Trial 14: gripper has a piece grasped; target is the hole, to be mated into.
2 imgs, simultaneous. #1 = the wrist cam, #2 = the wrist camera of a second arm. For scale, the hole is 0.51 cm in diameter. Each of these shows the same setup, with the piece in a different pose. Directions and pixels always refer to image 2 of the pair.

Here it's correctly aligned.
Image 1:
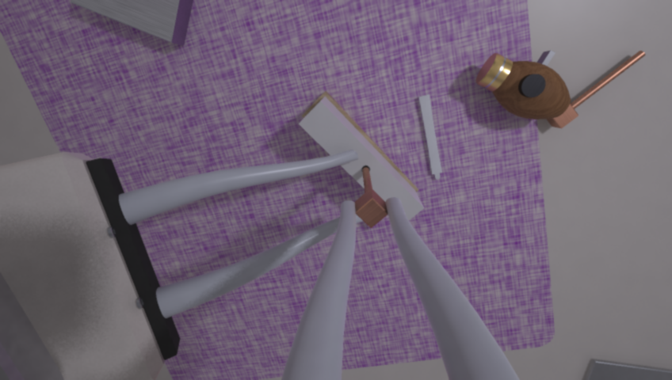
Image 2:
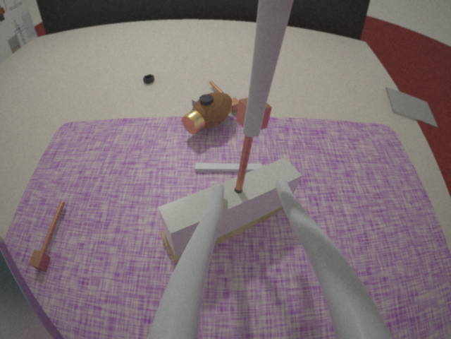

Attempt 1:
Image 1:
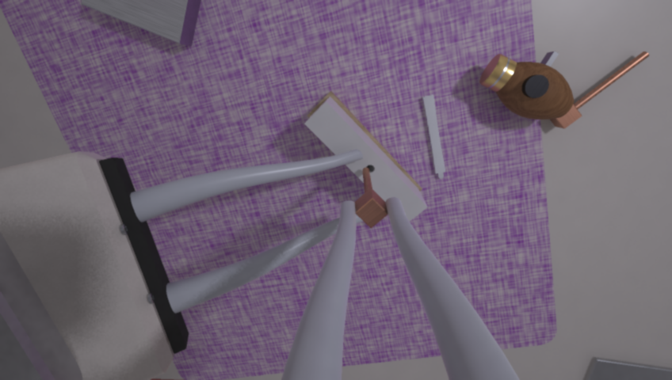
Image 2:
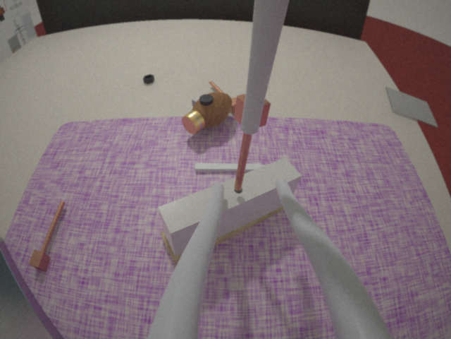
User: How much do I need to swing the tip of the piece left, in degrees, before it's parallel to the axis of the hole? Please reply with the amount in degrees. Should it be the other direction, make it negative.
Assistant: 0
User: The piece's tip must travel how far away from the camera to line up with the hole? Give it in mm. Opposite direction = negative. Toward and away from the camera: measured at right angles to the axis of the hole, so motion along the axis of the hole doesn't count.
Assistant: 3
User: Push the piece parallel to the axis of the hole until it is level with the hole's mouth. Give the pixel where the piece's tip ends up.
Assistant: [236, 193]
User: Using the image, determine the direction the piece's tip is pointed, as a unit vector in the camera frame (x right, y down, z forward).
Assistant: [-0.08, 0.68, 0.73]
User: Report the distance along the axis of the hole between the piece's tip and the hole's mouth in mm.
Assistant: 5 mm

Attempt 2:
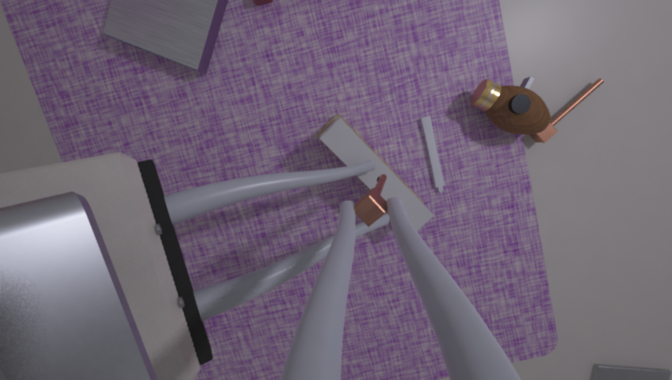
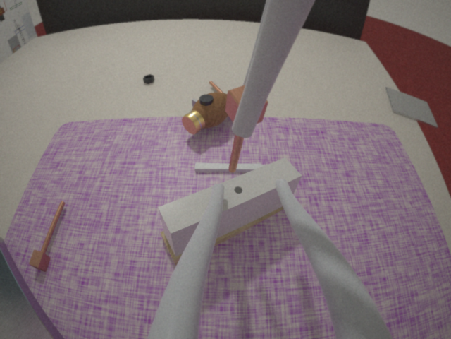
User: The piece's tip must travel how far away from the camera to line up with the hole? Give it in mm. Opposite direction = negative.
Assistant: 1
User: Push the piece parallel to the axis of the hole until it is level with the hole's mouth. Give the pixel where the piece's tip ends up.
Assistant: [229, 189]
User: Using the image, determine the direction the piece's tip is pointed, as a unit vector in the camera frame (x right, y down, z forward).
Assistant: [-0.07, 0.43, 0.90]
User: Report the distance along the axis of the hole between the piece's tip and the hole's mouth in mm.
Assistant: 18 mm

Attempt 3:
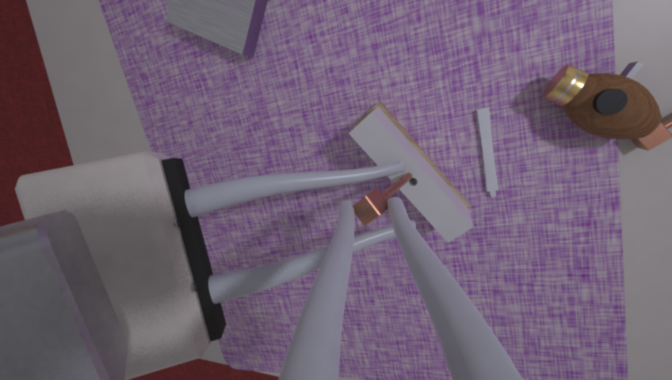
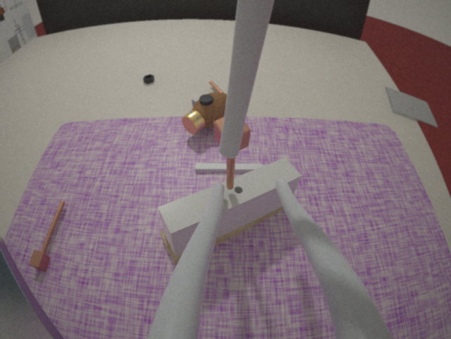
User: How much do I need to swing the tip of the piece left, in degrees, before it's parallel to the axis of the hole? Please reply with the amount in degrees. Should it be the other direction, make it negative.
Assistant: 2
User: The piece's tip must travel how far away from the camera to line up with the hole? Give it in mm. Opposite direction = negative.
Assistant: 2
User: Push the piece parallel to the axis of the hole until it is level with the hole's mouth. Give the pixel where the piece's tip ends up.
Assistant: [229, 190]
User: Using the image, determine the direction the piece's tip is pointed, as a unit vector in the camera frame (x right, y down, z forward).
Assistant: [0.00, 0.45, 0.89]
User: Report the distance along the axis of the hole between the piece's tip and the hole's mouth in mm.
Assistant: 4 mm
